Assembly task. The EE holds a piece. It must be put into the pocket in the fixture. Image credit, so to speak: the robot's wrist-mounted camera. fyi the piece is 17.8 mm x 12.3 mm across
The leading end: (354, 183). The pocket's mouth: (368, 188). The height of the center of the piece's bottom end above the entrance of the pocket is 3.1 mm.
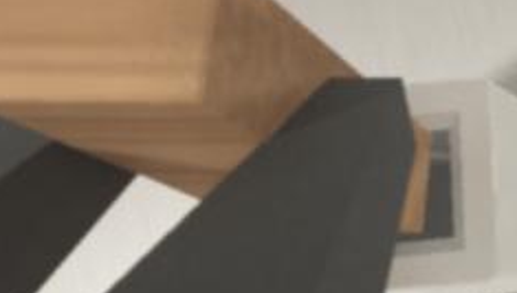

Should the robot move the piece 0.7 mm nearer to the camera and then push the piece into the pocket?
No. Tilt the piece's tail end 7 deg toward the bottom of the picture, pivoting on its leading end. Turn it 6 deg anticlockwise, as seen from its tail end. Then make that move, and push it straight in.

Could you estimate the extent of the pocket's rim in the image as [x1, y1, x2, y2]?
[288, 126, 449, 252]

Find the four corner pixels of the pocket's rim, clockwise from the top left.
(288, 141), (444, 126), (449, 236), (291, 252)

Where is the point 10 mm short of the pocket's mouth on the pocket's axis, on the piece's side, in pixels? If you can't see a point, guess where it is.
(335, 181)

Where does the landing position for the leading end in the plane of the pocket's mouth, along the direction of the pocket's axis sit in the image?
(364, 185)
